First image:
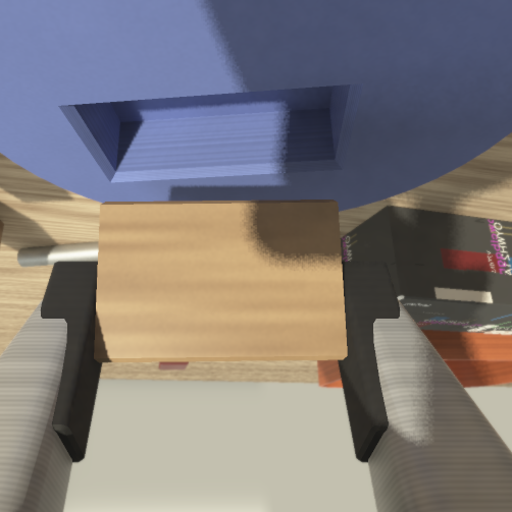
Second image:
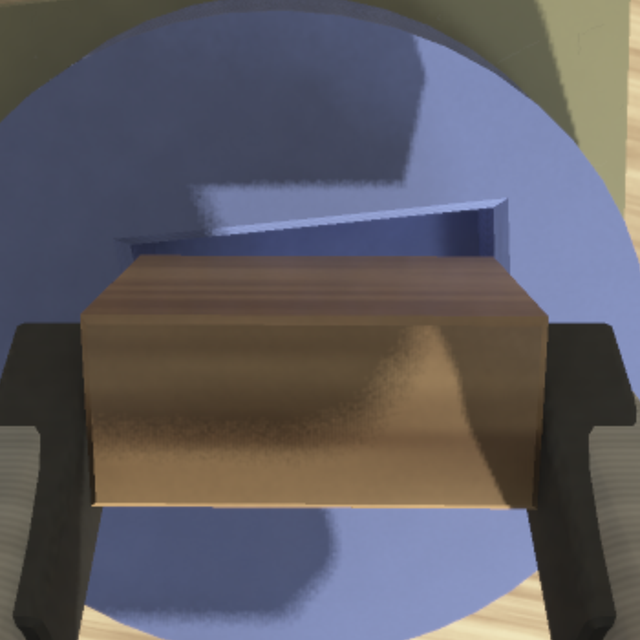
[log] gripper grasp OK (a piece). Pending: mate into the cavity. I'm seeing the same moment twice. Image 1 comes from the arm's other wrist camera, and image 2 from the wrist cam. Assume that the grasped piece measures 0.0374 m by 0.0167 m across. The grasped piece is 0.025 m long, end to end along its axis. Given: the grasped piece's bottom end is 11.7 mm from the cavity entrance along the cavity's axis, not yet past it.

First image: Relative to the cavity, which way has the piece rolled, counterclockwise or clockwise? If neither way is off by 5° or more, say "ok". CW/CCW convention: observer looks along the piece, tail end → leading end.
clockwise
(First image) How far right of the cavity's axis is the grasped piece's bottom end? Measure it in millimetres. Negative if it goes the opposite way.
+0.5
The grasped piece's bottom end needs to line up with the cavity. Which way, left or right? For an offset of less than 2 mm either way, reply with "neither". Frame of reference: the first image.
neither
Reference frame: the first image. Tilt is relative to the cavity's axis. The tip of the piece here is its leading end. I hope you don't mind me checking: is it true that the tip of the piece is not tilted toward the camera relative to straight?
No
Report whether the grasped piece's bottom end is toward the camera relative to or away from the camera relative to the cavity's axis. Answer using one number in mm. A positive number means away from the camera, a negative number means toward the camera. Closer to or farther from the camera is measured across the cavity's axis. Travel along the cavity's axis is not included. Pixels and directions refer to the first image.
+4.2
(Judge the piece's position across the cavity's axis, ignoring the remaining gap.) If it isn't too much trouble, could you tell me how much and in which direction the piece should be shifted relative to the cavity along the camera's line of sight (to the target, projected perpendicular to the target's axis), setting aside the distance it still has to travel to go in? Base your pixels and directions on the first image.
4.2 mm toward the camera
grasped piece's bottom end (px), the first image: [219, 212]
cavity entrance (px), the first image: [216, 141]
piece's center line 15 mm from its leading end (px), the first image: [220, 298]
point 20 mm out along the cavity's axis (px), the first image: [216, 248]
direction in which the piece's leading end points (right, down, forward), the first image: [-0.01, -0.98, 0.21]
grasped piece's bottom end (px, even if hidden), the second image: [316, 330]
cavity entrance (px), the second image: [320, 317]
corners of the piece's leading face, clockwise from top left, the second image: [147, 260], [486, 261], [480, 398], [152, 396]
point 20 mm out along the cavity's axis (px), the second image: [321, 404]
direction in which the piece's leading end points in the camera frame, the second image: [0.01, -0.21, 0.98]
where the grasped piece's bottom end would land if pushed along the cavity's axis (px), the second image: [316, 285]
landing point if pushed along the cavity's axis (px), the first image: [219, 153]
